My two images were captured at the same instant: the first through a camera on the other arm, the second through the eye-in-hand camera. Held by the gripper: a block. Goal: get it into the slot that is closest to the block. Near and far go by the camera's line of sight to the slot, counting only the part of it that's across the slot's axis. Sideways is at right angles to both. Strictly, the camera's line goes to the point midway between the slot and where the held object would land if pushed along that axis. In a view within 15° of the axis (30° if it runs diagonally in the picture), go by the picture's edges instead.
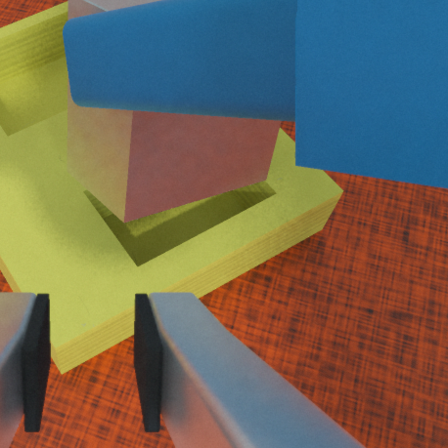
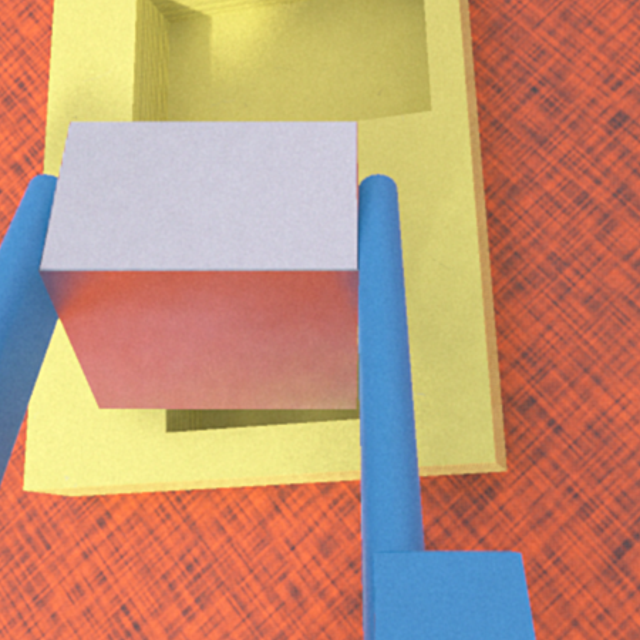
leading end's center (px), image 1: [166, 176]
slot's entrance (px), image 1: [179, 192]
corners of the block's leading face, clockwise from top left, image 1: [67, 172], [200, 139], [266, 180], [123, 223]
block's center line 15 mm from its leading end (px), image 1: [172, 134]
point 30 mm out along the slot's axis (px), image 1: [188, 133]
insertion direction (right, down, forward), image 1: [0.03, 0.47, 0.88]
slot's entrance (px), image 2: [279, 347]
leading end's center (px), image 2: [232, 339]
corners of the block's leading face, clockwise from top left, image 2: [119, 275], [355, 275], [356, 409], [99, 409]
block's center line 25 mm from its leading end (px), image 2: [222, 280]
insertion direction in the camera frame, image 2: [0.25, 0.30, 0.92]
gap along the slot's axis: 13.6 mm
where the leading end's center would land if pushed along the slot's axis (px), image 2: [252, 350]
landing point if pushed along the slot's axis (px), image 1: [163, 200]
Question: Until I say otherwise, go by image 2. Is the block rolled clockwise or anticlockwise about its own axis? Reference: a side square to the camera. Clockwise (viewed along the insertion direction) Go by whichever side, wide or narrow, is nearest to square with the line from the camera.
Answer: clockwise
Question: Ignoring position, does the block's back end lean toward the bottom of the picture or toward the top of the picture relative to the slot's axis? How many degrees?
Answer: up, 23°
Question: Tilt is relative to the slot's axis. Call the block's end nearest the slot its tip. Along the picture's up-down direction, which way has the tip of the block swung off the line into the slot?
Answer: Downward
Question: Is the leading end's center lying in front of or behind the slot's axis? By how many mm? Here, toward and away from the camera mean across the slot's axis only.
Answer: behind, 5.5 mm
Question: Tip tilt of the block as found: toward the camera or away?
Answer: As found, the tip is tilted 3° away from the camera.
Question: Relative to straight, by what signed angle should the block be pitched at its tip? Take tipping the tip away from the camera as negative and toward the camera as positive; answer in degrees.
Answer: +3°
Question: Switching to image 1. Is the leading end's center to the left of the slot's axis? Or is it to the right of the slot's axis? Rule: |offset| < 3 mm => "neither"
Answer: left
